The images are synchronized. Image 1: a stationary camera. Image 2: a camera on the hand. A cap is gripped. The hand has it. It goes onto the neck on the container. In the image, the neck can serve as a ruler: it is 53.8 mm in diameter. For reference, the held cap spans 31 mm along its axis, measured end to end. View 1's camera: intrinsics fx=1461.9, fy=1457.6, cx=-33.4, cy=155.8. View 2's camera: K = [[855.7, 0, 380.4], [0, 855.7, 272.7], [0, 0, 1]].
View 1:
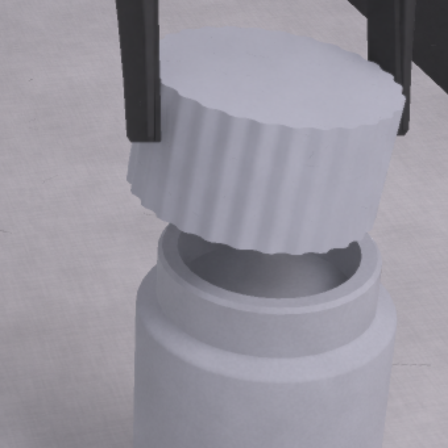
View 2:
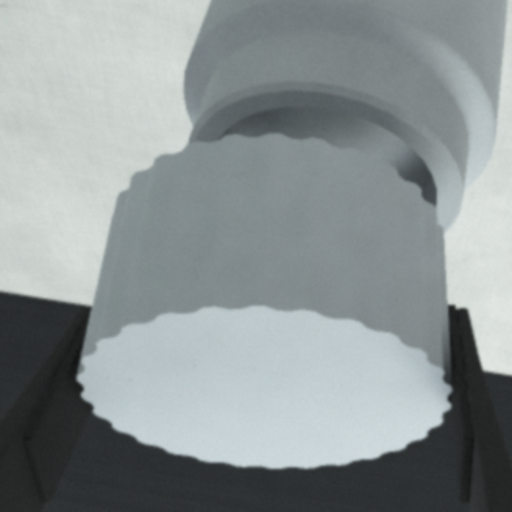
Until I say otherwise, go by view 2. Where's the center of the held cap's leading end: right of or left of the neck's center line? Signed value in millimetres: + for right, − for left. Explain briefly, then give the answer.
Leading end at (280, 245), neck at (323, 188)
Gap along the axis ≈ 15.6 mm
Pushed straight on, it lands at (297, 179)
Its miss has a component of 27.6 px left
Scale that way ≈ 5.23 px/mm
Offset = 27.6 / 5.23 = 5.3 mm
So: -5.3
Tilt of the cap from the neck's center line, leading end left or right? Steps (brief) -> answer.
Leading end at (280, 245)
30 mm back along its center line: (268, 396)
If it were straight, that would be at (243, 395)
The difference has a component of 25.3 px right
At about 6.2 px/mm, that's 25.3 / 6.2 = 4.1 mm
Its back end leans asin(4.1 / 30) = 8° that way, so its leading end points left
So: Left
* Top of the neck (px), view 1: (268, 247)
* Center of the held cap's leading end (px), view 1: (249, 192)
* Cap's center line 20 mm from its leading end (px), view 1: (265, 116)
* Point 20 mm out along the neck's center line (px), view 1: (273, 176)
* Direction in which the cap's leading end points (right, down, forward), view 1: [-0.10, 0.89, 0.44]
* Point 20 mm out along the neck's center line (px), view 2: (304, 274)
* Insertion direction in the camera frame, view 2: [0.14, -0.83, 0.54]
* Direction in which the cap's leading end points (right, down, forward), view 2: [0.00, -0.83, 0.55]
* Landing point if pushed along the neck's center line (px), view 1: (246, 247)
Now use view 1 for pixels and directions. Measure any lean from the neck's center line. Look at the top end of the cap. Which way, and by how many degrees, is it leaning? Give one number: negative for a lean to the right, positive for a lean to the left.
-7°
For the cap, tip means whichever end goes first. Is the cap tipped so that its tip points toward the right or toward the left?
Its tip points toward the left.
